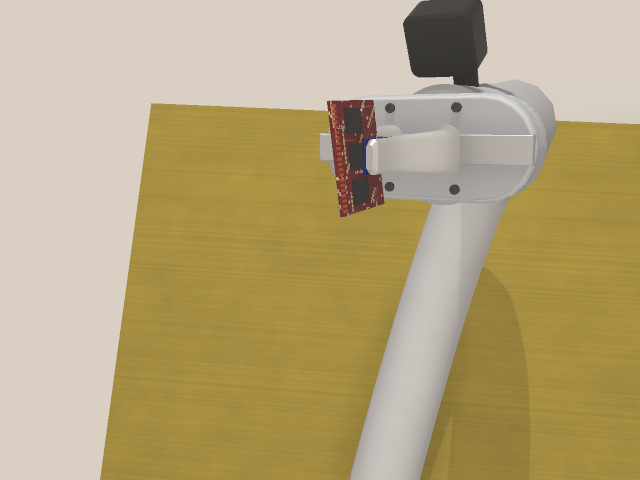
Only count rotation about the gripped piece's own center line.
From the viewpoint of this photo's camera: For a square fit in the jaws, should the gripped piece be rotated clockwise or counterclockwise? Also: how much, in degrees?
7° clockwise
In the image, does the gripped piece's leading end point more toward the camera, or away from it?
Toward
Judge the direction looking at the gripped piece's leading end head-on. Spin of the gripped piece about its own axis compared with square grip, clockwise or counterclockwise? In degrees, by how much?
7° counterclockwise
